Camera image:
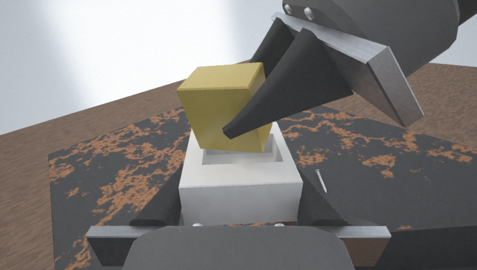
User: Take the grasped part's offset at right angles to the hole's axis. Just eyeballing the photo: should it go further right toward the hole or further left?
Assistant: It should go further right.
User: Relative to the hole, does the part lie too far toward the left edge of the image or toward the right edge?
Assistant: It lies too far toward the left edge.
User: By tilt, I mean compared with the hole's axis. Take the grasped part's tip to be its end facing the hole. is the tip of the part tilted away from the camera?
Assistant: yes
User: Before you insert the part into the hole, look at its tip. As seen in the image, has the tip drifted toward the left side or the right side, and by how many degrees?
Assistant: The right side, 12 degrees
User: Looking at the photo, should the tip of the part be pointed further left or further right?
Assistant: It should be pointed further left.
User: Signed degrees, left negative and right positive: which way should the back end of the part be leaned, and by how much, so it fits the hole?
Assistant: +12°
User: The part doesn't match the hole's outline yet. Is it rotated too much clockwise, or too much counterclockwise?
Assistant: It's rotated too much clockwise.
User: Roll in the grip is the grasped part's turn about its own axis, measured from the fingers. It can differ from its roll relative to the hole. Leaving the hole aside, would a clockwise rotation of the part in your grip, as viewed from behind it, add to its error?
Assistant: Yes
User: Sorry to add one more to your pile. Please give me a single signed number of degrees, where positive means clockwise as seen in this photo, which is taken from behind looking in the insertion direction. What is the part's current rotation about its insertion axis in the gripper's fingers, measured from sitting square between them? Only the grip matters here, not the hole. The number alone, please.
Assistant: 24
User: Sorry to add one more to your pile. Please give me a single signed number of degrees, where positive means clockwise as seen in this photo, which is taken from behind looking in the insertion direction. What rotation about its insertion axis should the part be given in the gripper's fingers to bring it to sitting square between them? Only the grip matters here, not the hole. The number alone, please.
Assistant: -24
